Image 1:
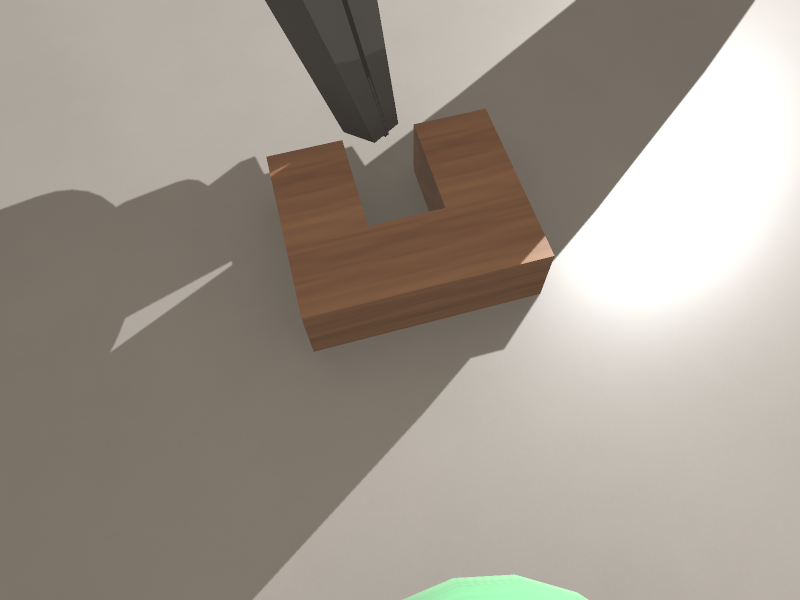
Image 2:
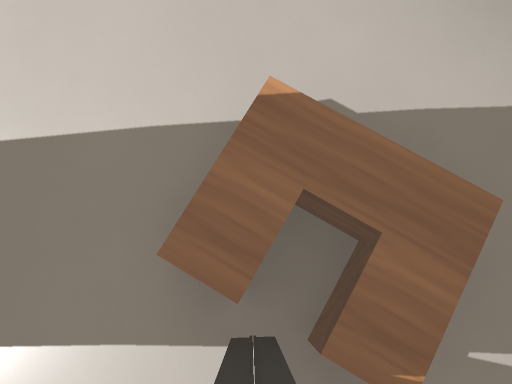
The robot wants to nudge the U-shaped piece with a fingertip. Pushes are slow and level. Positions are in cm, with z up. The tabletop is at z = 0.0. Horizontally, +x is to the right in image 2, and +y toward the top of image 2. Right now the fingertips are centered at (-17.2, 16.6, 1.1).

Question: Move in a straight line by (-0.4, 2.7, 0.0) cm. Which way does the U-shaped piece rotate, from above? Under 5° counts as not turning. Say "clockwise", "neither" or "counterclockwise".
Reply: clockwise
